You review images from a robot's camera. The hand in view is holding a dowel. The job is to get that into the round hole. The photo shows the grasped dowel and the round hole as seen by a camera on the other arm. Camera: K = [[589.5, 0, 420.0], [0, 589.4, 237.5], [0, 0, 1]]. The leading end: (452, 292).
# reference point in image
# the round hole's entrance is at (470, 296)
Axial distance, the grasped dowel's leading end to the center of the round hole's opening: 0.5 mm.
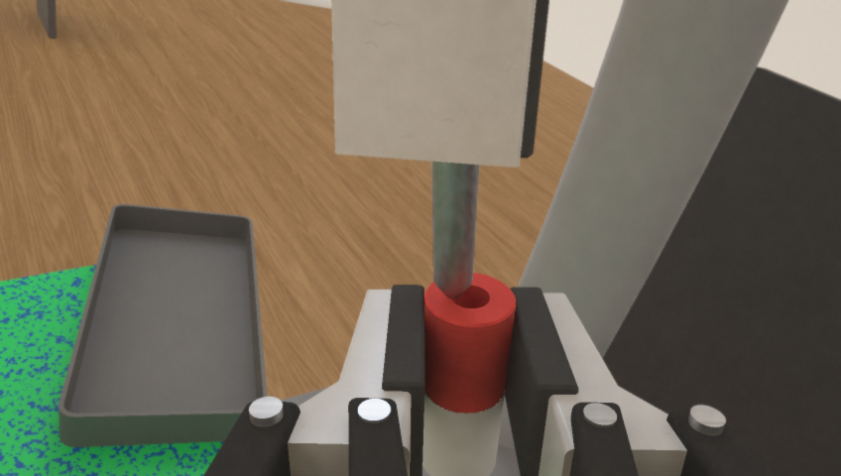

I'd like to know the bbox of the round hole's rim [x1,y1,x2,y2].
[450, 285, 490, 308]
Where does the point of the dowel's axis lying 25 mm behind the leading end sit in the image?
(454, 191)
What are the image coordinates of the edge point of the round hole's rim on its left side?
(450, 294)
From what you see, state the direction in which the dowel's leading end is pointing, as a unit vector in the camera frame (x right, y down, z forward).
[0.03, 0.71, 0.70]
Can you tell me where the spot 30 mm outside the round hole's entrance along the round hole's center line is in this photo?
(481, 147)
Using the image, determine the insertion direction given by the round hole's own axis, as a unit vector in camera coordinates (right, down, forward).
[-0.02, 0.86, 0.51]
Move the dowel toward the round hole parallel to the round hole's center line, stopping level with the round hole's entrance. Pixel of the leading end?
(452, 295)
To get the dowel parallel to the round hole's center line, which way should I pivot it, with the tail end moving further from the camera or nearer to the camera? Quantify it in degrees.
Further, 14 degrees
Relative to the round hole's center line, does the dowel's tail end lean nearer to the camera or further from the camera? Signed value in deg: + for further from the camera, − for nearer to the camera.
-14
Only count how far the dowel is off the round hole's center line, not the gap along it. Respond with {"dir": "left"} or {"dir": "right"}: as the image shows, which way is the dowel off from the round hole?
{"dir": "left"}
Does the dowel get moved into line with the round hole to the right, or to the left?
right
